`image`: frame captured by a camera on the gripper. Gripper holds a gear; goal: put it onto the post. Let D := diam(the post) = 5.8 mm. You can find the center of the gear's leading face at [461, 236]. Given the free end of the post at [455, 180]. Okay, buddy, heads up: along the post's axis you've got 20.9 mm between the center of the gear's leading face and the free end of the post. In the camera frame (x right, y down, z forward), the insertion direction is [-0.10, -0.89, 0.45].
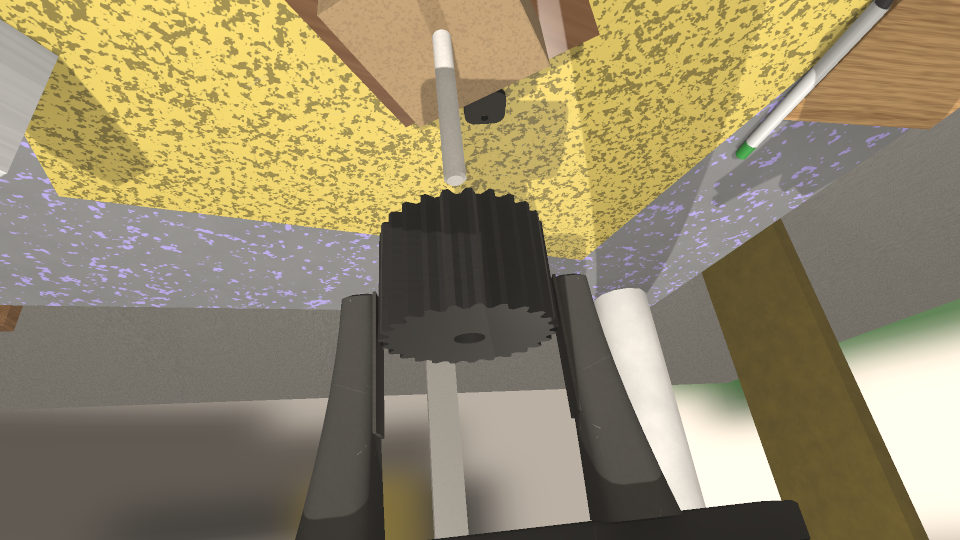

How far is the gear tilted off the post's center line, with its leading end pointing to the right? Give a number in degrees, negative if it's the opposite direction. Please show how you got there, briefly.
Leading end at [461, 236]
20 mm back along its center line: [468, 320]
If it were straight, that would be at [469, 319]
The difference has a component of 1.7 px to the left
At about 4.89 px/mm, that's 1.7 / 4.89 = 0.3 mm
Its back end leans asin(0.3 / 20) = 1° that way, so its leading end points to the right
=> 1
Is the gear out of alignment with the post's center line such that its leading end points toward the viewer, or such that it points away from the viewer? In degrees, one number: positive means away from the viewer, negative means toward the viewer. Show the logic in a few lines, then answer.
If it were straight, the gear would be seen about 59° from end-on
It's seen about 59° from end-on
Its back end leans 59 - 59 = 0°
=> 0
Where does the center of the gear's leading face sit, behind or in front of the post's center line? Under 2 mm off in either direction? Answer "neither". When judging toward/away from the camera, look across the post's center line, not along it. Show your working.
Leading end at [461, 236], post at [455, 180]
Gap along the axis ≈ 20.9 mm
Pushed straight on, it lands at [454, 162]
Its miss has a component of 18.0 px toward the viewer
Scale that way ≈ 2.56 px/mm
Offset = 18.0 / 2.56 = 7.0 mm
=> In front
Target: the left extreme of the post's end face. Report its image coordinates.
[447, 181]
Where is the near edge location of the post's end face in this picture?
[454, 175]
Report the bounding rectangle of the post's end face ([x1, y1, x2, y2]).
[447, 175, 463, 185]
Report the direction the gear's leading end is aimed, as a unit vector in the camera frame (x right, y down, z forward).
[-0.08, -0.89, 0.44]
